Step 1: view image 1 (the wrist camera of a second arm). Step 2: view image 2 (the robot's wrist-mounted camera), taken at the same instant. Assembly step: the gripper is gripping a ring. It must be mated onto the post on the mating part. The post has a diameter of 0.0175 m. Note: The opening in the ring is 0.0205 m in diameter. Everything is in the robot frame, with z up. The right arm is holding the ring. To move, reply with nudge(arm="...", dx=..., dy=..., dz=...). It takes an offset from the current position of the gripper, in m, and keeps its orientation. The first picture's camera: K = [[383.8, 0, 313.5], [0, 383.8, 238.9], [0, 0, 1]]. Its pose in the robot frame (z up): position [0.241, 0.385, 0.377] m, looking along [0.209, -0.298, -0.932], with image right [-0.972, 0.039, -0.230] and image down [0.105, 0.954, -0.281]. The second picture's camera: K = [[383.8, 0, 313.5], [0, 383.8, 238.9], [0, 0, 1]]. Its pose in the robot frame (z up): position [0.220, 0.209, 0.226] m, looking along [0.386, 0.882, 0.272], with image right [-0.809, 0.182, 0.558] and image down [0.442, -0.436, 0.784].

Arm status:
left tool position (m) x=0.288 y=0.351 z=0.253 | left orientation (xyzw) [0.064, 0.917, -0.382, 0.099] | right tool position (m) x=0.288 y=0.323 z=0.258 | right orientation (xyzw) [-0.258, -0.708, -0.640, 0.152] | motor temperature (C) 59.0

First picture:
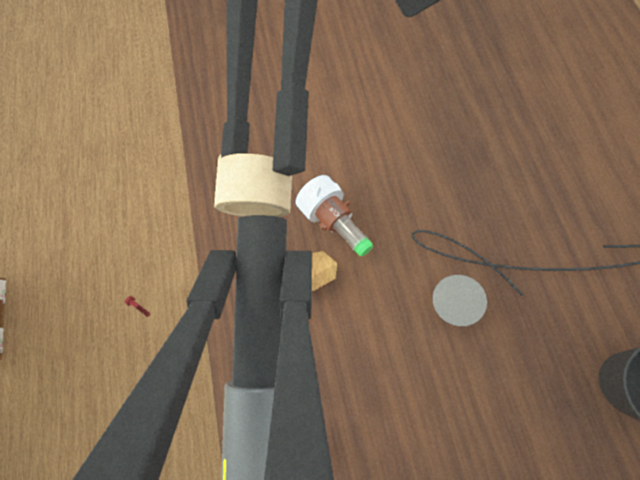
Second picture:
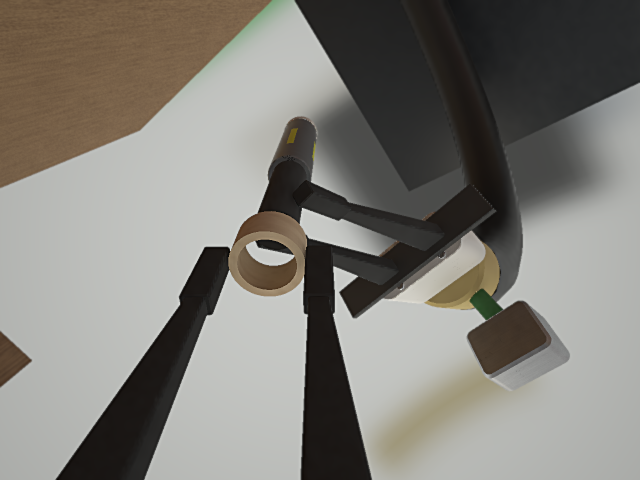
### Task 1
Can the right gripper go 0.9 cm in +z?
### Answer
nudge(arm="right", dx=0.000, dy=0.000, dz=0.009)
